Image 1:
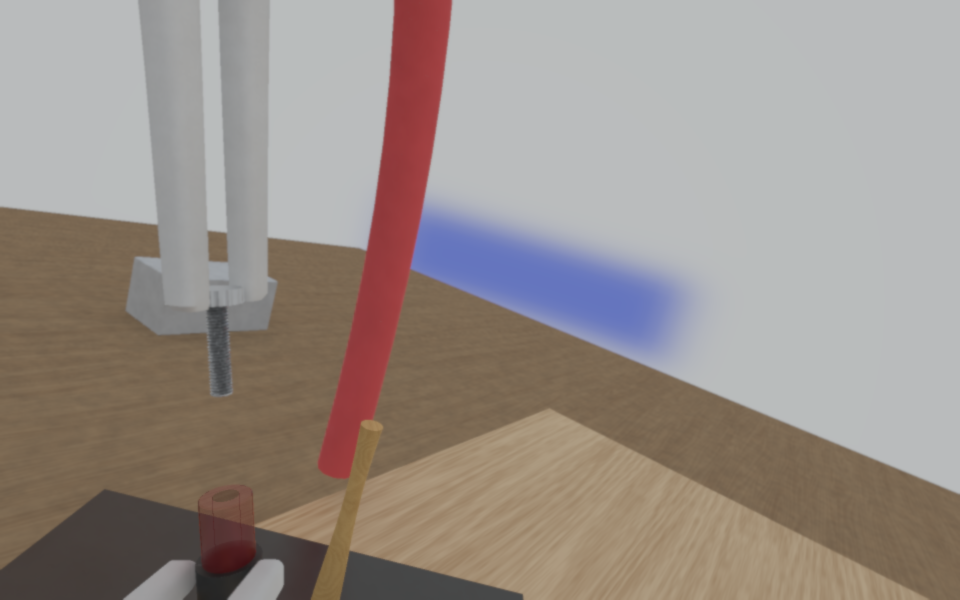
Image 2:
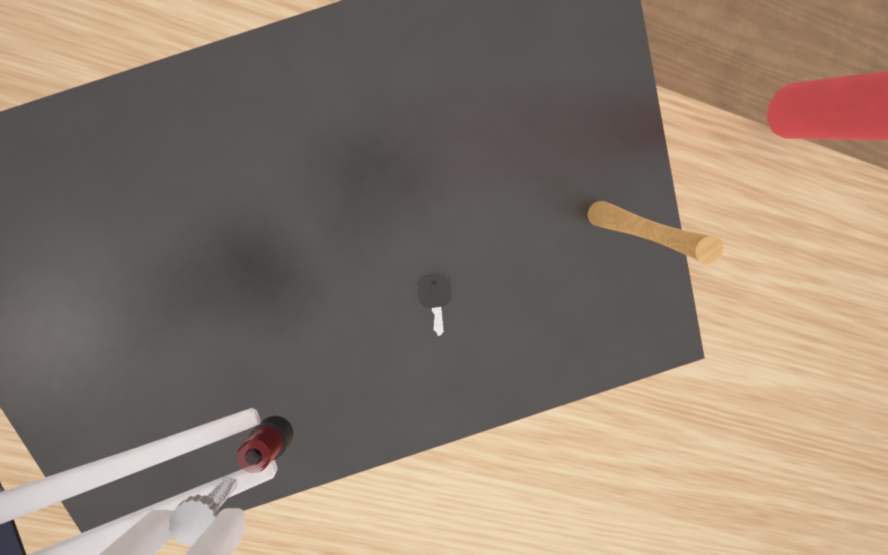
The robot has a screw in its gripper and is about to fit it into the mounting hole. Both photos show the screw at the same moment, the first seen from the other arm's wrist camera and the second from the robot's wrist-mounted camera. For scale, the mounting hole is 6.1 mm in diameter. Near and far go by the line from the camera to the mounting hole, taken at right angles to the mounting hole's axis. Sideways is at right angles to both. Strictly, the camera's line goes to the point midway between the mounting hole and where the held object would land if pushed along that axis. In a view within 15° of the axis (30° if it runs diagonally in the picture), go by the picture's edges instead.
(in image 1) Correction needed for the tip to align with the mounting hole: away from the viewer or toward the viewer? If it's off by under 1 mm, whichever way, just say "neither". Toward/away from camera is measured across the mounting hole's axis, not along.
Toward
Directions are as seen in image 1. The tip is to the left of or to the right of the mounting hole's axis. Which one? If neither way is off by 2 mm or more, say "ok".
ok
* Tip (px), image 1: x=221, y=393
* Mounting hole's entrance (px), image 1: x=225, y=495
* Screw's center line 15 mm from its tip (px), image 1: x=218, y=332
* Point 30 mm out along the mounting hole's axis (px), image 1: x=218, y=376
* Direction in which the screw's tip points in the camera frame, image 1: [-0.01, 0.99, 0.14]
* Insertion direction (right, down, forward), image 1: [-0.01, 0.99, 0.14]
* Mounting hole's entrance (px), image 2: x=253, y=456
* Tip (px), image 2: x=230, y=483
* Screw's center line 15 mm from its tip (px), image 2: x=209, y=505
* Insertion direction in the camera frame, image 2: [-0.05, 0.01, 1.00]
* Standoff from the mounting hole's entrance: 25.2 mm
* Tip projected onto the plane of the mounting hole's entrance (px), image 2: x=256, y=455
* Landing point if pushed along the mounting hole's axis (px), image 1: x=227, y=492
